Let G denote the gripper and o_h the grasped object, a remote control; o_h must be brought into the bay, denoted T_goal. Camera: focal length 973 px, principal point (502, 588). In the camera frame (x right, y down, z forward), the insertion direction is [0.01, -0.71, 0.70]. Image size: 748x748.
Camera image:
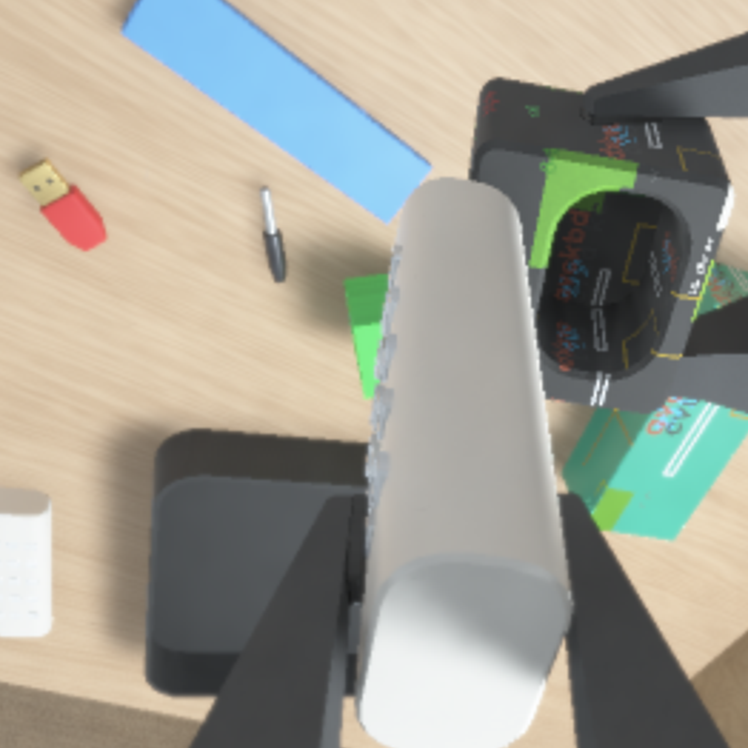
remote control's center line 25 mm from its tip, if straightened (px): (441, 356)
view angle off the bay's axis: 28.6°
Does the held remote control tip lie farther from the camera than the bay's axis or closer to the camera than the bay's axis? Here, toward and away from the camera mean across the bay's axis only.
closer
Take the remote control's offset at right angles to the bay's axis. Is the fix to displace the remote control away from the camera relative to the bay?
Yes
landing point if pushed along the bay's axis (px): (452, 253)
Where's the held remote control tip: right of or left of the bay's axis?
left
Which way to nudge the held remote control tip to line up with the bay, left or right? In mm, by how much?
25.7 mm right
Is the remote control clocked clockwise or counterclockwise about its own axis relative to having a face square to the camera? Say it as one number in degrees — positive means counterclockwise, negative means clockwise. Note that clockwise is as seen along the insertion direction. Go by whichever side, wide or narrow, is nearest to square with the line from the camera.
-11.8
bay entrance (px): (607, 291)
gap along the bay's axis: 6.4 mm
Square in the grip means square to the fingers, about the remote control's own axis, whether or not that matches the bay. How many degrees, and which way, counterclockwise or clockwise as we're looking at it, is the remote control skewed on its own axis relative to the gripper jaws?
11.7 degrees clockwise
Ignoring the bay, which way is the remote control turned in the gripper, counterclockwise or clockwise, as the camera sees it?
It's turned clockwise in the gripper.
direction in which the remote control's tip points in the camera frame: [-0.05, -0.70, 0.71]
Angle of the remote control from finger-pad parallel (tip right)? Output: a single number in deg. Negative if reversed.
0.0
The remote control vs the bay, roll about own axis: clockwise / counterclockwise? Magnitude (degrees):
3.6° clockwise
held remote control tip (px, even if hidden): (450, 271)
